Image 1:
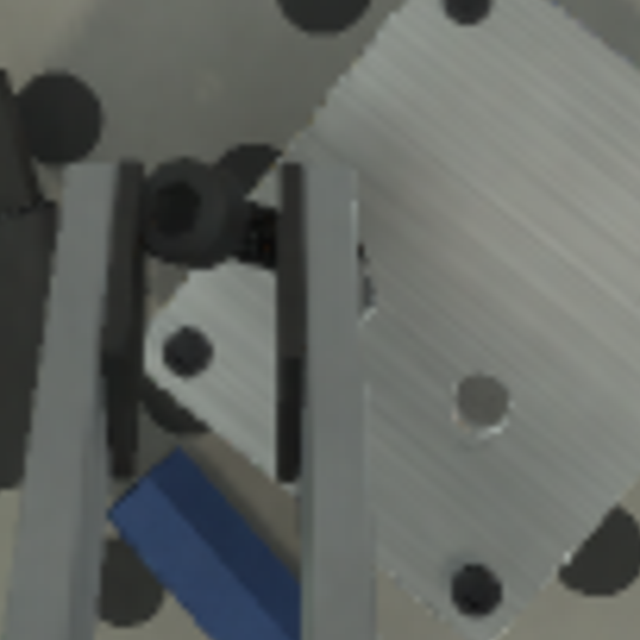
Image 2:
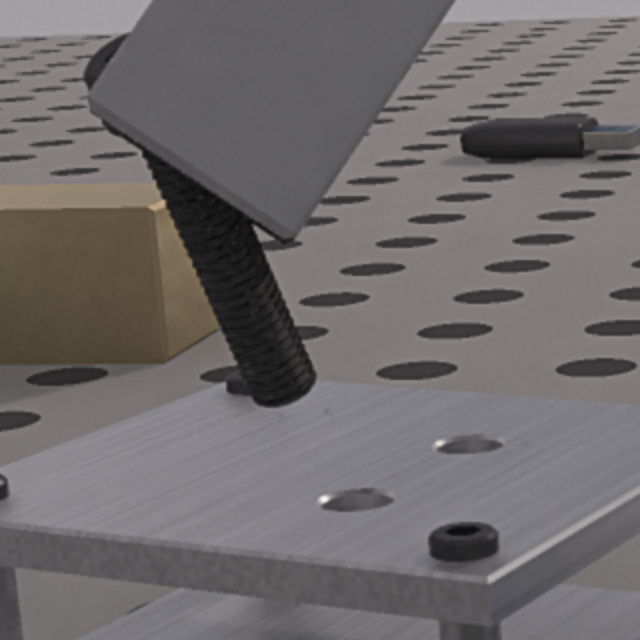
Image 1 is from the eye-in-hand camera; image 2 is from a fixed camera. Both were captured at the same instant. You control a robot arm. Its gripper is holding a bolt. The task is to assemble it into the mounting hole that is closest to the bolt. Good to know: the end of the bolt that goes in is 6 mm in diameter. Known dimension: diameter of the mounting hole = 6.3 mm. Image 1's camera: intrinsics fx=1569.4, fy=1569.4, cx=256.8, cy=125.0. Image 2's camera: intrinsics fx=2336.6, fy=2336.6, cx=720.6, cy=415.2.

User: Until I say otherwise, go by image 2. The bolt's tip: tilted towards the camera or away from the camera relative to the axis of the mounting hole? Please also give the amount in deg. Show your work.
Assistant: If it were straight, the bolt would be seen about 77° from end-on
It's seen about 58° from end-on
Its rear end leans 77 - 58 = 19° towards the camera, so its tip points away from the camera
Answer: 19 degrees away
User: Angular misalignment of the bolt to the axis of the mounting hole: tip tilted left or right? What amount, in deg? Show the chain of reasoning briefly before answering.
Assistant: Tip at [284, 388]
20 mm back along its center line: [200, 193]
If it were straight, that would be at [263, 155]
The difference has a component of 65.0 px left
At about 12.45 px/mm, that's 65.0 / 12.45 = 5.2 mm
Its rear end leans asin(5.2 / 20) = 15° that way, so its tip points right
Answer: 15 degrees right
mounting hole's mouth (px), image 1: [346, 294]
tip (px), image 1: [342, 262]
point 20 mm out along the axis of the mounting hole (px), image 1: [320, 330]
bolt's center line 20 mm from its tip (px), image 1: [249, 232]
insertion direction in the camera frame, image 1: [0.18, -0.07, 0.98]
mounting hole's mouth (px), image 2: [357, 499]
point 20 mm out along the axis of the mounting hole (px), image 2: [338, 273]
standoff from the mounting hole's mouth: 10.3 mm
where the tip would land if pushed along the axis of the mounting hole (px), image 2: [295, 503]
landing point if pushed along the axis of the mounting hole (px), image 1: [353, 247]
